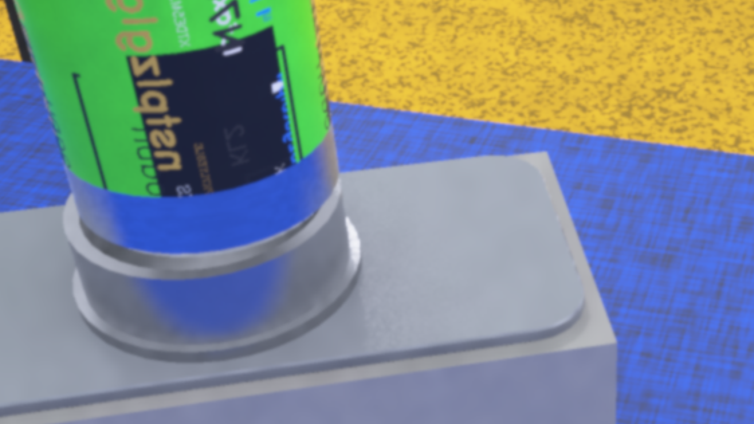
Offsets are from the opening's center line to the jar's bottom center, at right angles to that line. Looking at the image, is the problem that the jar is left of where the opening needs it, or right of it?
It's right of it.

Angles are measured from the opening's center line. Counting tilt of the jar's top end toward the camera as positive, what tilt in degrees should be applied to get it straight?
2°

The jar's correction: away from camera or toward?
Away from the camera.
